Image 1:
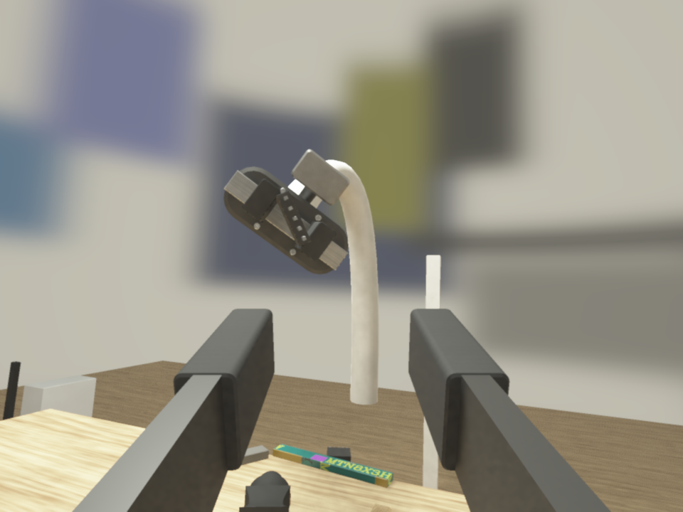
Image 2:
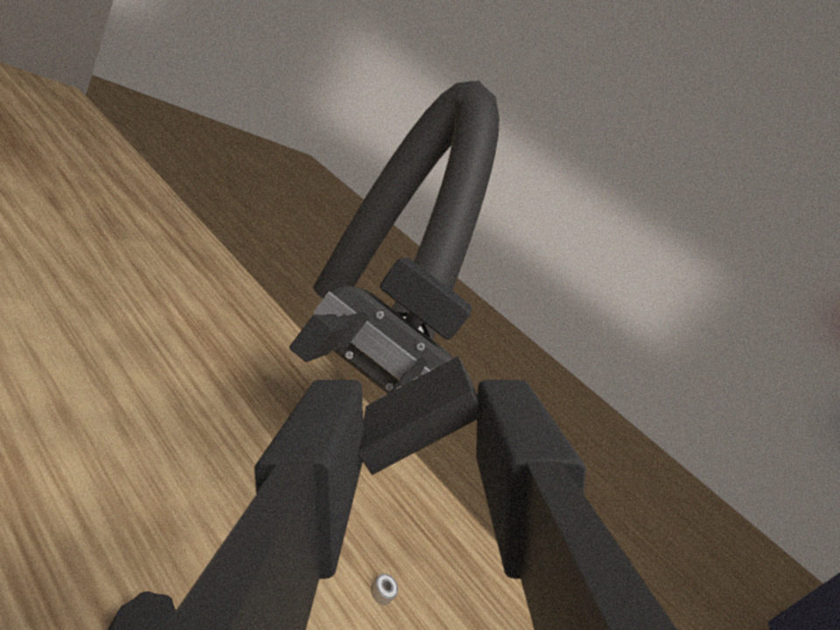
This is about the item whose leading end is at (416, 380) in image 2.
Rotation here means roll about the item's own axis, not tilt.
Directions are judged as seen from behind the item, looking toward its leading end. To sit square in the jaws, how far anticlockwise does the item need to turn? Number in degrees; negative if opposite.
-29.3
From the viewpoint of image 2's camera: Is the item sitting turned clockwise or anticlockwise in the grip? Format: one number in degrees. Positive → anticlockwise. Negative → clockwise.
29.3
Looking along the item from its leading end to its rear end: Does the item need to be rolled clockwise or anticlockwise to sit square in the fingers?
Anticlockwise
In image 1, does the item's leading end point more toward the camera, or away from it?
Toward
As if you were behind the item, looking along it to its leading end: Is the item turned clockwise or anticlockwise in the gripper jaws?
Anticlockwise
